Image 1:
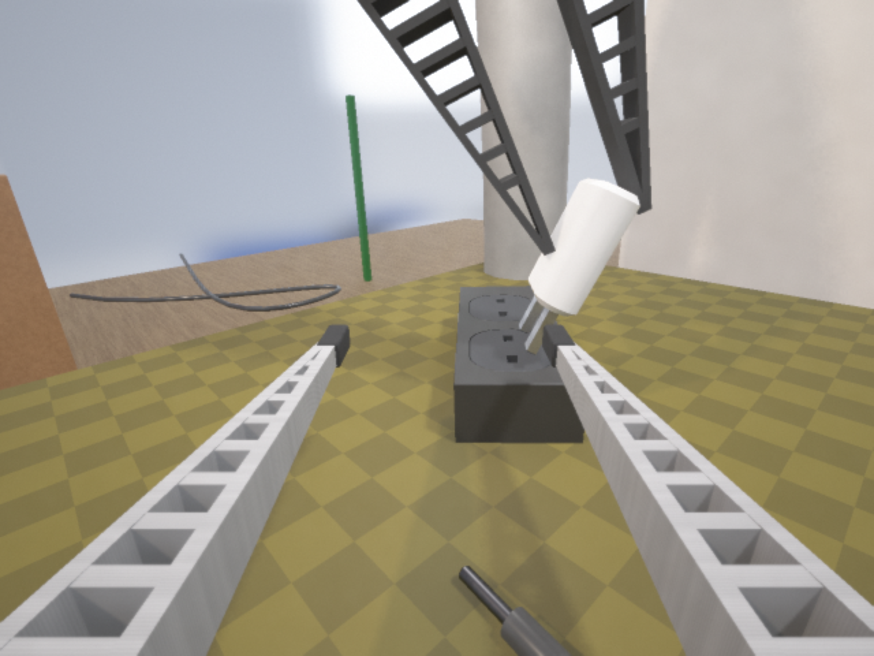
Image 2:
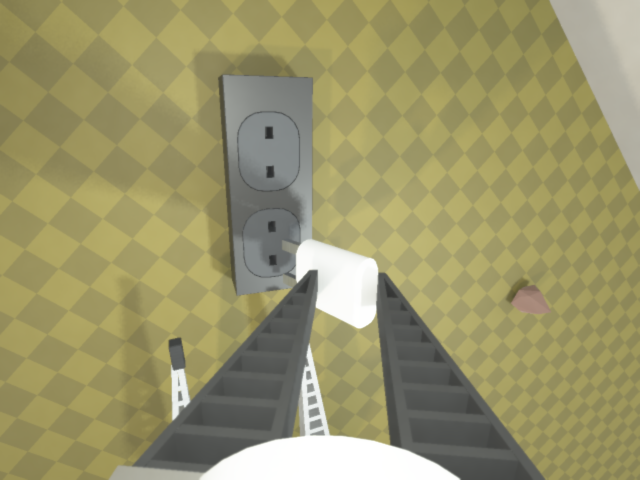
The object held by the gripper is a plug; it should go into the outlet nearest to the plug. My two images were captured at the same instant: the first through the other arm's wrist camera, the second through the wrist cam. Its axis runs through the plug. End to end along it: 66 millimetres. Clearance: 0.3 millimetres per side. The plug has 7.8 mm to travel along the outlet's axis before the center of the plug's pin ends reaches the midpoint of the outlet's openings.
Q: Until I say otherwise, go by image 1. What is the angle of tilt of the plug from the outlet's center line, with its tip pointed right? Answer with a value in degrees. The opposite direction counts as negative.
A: -26

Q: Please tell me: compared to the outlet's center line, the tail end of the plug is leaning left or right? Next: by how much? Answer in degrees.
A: Right, 26 deg

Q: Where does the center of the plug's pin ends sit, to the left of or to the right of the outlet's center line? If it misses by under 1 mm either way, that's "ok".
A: Right

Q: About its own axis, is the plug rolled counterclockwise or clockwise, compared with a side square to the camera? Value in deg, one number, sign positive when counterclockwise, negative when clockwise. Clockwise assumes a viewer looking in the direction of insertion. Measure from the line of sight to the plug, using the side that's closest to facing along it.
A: +17

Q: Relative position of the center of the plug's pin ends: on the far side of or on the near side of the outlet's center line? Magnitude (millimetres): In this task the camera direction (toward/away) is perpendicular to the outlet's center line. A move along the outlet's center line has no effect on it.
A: Near side, 8.4 mm

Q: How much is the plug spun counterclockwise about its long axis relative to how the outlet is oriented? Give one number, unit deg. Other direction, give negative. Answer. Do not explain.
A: 0

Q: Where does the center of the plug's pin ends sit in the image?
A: (526, 339)

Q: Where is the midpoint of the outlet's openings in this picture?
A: (510, 348)

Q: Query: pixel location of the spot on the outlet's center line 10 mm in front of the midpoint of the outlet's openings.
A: (510, 326)

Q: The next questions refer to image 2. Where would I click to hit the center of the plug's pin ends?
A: (284, 260)

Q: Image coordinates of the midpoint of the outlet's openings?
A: (272, 243)

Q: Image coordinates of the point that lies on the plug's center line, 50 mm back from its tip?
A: (345, 285)

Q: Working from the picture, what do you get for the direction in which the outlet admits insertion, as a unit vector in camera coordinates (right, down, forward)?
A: [-0.32, -0.30, 0.90]

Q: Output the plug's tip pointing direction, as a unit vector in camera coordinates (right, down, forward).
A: [-0.70, -0.22, 0.68]

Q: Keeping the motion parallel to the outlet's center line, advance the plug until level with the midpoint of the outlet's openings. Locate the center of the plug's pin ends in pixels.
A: (281, 256)

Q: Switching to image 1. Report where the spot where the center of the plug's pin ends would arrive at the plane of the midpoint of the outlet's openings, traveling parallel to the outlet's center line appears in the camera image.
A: (525, 356)

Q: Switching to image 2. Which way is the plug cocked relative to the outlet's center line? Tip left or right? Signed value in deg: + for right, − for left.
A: -26

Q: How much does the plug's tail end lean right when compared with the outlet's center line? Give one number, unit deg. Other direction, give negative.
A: +26
